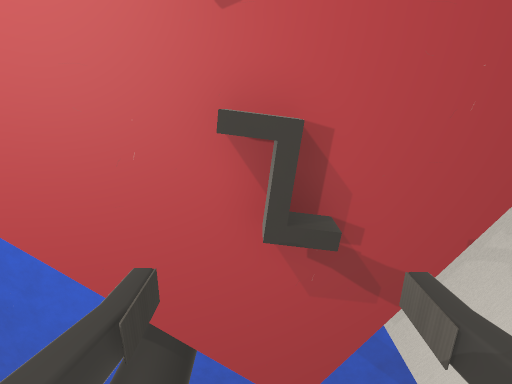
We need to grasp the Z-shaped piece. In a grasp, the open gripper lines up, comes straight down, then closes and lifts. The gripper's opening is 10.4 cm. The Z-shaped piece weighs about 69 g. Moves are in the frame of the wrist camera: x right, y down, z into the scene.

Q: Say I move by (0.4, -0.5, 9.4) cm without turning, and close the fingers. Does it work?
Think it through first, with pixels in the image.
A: Open fingertips: (207, 237) and (342, 239)
Their height above the table: 1.7 cm
Way in: clear.
The fingers overlap it by 1.4 cm from their tips.
They meet a corner or a slope.
That's too steep for friction to hold.
Answer: No

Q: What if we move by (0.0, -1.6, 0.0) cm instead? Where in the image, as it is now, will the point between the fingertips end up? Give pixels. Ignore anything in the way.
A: (279, 248)

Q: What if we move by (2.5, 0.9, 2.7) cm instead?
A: (322, 286)

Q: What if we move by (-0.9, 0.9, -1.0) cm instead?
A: (259, 319)

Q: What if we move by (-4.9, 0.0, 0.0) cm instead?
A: (164, 286)

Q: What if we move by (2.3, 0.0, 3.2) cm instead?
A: (317, 266)

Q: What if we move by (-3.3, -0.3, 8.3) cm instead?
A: (224, 243)

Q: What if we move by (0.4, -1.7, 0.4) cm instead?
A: (287, 244)

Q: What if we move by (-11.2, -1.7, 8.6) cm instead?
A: (117, 224)
